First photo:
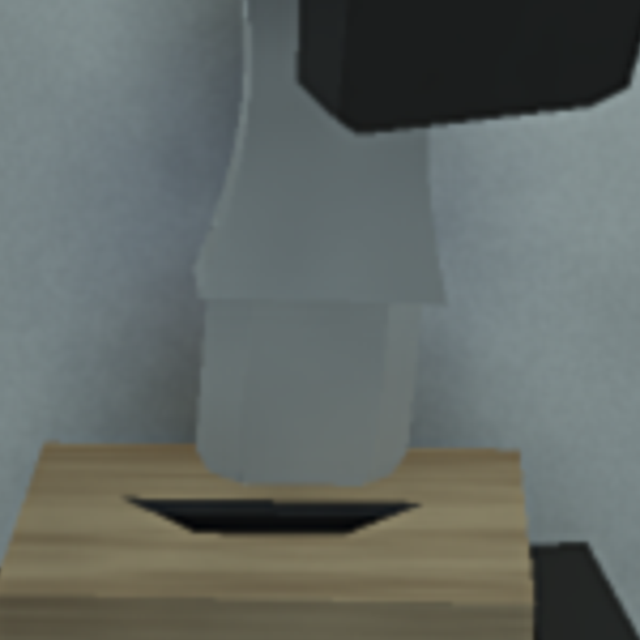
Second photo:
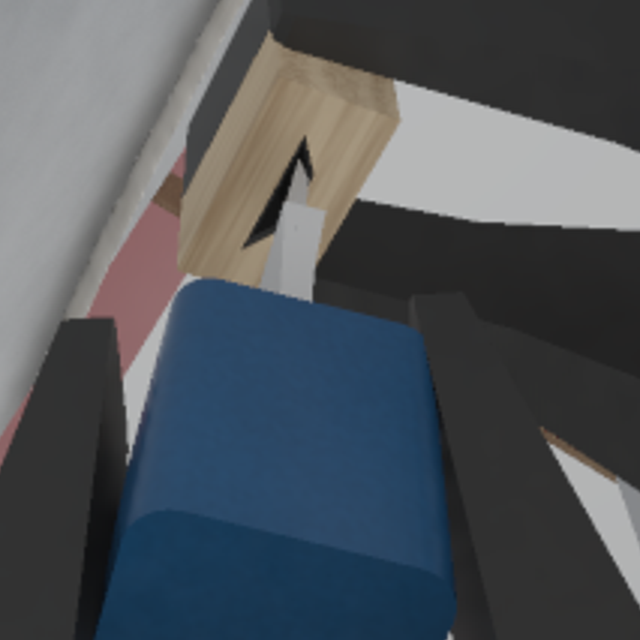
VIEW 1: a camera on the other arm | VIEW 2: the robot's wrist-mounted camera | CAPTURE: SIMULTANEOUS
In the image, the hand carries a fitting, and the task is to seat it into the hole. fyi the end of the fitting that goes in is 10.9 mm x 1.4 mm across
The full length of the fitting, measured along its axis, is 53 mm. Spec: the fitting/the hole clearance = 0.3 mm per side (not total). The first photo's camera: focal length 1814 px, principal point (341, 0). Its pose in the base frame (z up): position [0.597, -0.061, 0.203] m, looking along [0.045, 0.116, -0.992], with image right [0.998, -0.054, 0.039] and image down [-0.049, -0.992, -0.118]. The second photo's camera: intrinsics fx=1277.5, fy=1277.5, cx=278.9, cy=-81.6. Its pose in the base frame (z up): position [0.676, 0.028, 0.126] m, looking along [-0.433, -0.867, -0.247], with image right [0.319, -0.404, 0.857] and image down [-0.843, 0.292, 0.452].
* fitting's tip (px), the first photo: (302, 479)
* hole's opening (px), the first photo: (271, 517)
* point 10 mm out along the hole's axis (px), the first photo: (267, 345)
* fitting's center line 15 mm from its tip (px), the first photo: (327, 199)
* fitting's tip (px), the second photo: (292, 201)
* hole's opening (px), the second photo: (285, 198)
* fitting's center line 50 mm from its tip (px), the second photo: (262, 628)
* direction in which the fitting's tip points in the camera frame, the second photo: [0.05, -0.32, 0.95]
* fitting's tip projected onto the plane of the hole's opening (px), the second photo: (291, 186)
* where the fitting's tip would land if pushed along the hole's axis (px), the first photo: (302, 517)
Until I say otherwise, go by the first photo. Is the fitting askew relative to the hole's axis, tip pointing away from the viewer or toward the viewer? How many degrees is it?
toward, 6.1°
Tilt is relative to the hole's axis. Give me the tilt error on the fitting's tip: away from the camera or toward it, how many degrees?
Toward the camera, 6.1°
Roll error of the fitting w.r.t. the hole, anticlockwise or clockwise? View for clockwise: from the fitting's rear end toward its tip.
anticlockwise
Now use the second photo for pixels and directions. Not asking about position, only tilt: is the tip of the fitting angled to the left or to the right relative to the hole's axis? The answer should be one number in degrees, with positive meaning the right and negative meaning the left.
+3.5
